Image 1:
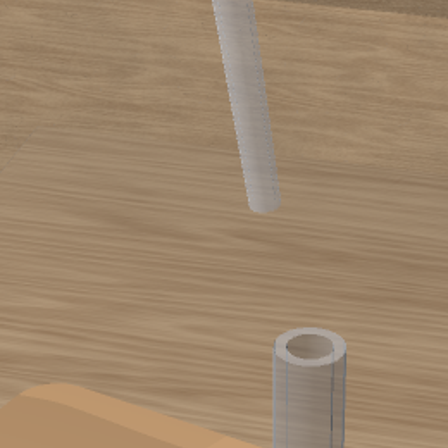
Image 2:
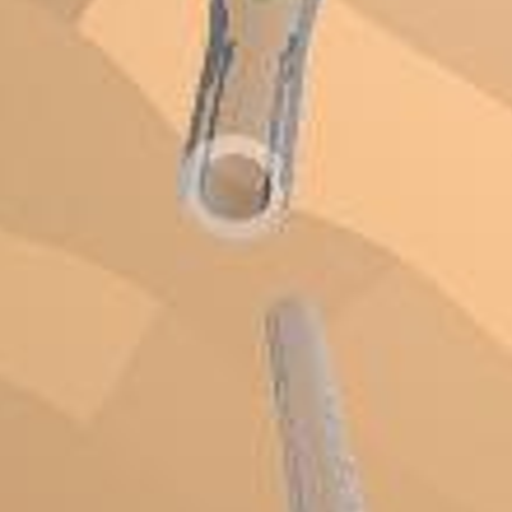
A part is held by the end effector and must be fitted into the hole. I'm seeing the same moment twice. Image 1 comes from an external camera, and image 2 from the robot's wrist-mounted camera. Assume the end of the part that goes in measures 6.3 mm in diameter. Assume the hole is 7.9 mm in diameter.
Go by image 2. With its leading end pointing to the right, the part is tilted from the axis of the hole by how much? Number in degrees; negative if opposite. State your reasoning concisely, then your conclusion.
Leading end at [291, 318]
30 mm back along its center line: [324, 499]
If it were straight, that would be at [274, 497]
The difference has a component of 49.6 px to the right
At about 11.87 px/mm, that's 49.6 / 11.87 = 4.2 mm
Its rear end leans asin(4.2 / 30) = 8° that way, so its leading end points to the left
Final answer: -8
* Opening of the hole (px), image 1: [310, 346]
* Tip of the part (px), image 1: [265, 204]
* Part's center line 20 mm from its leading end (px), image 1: [246, 89]
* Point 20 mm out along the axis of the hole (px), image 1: [311, 241]
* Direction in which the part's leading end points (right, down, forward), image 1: [0.12, 0.83, 0.55]
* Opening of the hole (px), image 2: [234, 188]
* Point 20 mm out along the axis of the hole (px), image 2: [220, 278]
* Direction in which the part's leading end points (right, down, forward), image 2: [-0.11, -0.63, 0.77]
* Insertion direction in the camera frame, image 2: [0.03, -0.62, 0.78]
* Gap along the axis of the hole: 26.6 mm
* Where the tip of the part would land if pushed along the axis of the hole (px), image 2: [303, 194]
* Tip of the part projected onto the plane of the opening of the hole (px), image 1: [265, 347]
